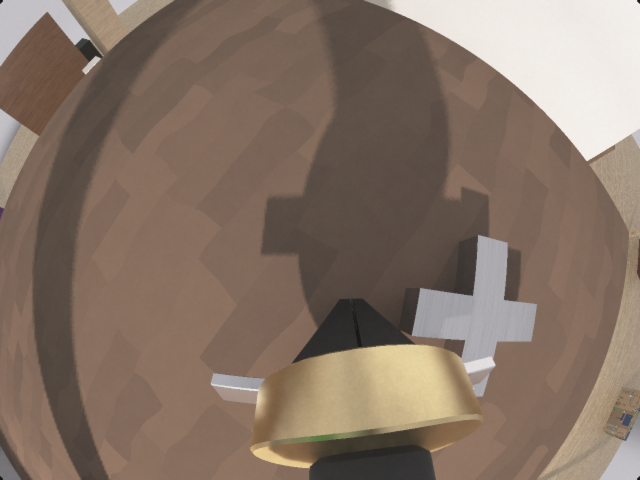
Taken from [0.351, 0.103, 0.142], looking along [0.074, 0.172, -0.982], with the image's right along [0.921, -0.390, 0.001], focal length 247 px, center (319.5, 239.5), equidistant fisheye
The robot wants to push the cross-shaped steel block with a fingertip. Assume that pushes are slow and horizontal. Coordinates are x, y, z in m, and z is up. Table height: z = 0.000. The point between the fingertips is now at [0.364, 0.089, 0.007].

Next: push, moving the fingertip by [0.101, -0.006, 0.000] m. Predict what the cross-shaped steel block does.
It slides, and turns clockwise by about 55° (seen from above).

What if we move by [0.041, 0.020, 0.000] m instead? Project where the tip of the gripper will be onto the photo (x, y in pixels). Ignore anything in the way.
[399, 238]

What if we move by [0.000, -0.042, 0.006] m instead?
[380, 369]
